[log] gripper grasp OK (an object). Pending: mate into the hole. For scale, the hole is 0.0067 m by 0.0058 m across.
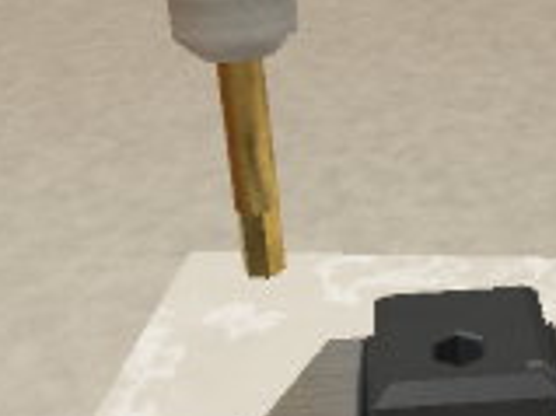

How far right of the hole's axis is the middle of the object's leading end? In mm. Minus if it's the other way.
-24.3
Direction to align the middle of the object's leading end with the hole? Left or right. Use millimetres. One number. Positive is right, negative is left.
24.3
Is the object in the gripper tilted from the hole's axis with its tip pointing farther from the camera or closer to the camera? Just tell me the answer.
Closer
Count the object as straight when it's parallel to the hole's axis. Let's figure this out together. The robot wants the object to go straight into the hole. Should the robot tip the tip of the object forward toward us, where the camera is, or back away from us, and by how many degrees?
Back away from us, 5 degrees.
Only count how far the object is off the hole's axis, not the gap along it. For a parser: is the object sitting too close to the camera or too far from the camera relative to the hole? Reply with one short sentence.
It is too far from the camera.
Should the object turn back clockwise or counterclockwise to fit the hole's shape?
clockwise
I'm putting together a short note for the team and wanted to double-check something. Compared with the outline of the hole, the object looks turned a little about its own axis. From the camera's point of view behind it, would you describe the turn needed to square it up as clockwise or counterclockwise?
Clockwise
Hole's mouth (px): [458, 347]
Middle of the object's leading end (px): [265, 271]
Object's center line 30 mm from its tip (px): [240, 65]
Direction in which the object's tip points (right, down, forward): [0.07, 0.94, 0.32]
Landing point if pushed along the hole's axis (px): [266, 279]
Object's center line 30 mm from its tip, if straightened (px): [237, 72]
